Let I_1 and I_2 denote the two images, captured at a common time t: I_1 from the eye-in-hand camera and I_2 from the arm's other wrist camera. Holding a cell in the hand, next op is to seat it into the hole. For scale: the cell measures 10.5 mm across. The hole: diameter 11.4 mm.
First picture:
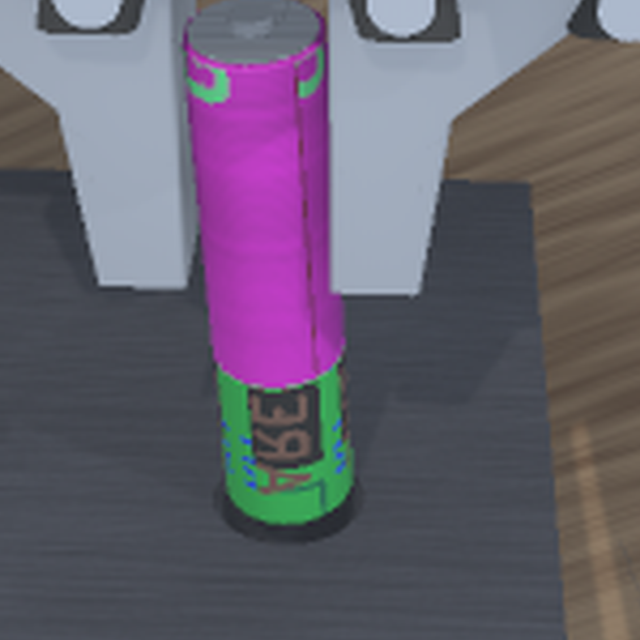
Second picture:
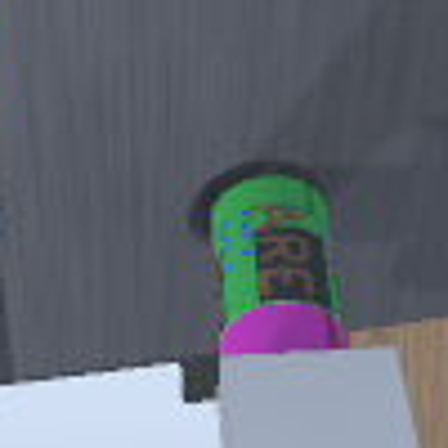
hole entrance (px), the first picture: (288, 497)
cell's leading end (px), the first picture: (290, 481)
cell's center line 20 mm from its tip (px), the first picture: (274, 292)
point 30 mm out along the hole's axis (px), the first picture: (285, 174)
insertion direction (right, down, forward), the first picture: [0.00, 0.91, 0.41]
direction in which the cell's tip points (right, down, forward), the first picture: [0.05, 0.84, 0.53]
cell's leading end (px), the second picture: (268, 213)
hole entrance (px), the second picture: (256, 207)
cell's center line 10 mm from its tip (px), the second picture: (277, 298)
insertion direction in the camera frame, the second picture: [-0.13, -0.71, 0.70]
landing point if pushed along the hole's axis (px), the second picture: (266, 206)
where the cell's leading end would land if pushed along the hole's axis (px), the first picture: (290, 490)
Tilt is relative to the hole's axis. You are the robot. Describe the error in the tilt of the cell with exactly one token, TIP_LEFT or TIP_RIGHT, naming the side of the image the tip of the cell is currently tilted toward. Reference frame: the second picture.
TIP_RIGHT
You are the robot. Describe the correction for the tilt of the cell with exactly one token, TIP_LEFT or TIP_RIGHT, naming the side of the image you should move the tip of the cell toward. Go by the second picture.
TIP_LEFT
